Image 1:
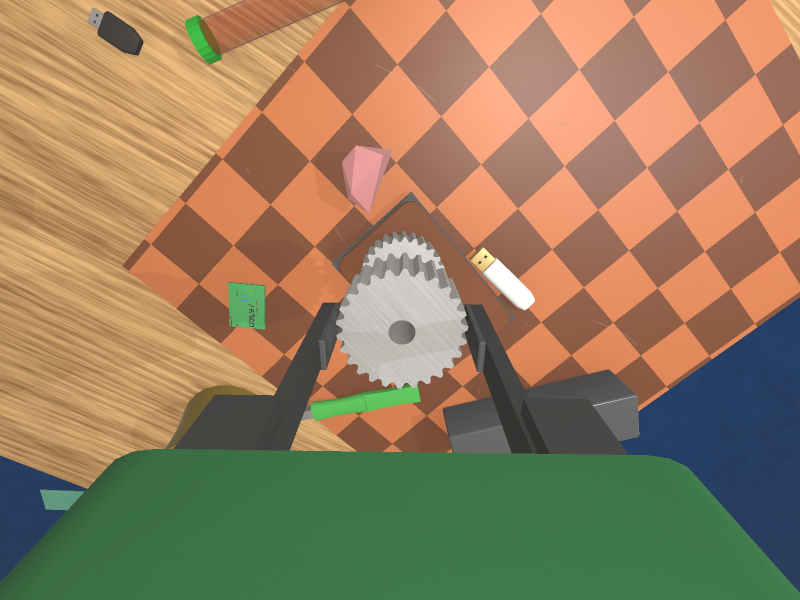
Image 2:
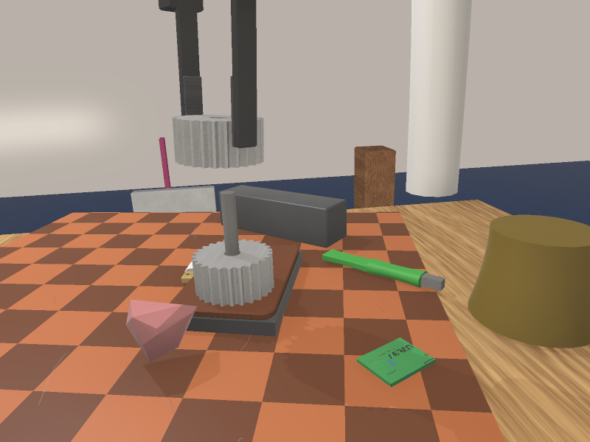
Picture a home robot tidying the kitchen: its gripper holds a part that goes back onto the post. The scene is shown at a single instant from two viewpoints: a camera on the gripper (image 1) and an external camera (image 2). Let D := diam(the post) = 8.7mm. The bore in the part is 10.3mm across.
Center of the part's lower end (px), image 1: [402, 308]
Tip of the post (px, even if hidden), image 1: [405, 302]
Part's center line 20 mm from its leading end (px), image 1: [402, 328]
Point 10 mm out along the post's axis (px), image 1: [406, 309]
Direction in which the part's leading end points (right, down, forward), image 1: [0.01, -0.37, 0.93]
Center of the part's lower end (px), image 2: [220, 160]
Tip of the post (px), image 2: [227, 192]
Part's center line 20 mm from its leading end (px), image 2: [219, 124]
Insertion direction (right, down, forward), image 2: [0.03, 0.95, 0.30]
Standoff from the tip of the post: 20.2 mm
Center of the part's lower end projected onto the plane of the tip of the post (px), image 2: [223, 194]
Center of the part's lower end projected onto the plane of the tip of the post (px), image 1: [400, 294]
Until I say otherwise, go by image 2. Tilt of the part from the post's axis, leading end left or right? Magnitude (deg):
Left, 3°
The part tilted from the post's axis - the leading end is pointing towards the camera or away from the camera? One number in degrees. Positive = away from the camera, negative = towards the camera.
1
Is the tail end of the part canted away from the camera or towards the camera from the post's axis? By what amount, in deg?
Towards, 1°
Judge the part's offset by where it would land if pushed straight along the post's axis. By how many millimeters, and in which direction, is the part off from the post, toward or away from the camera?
4.3 mm toward the camera
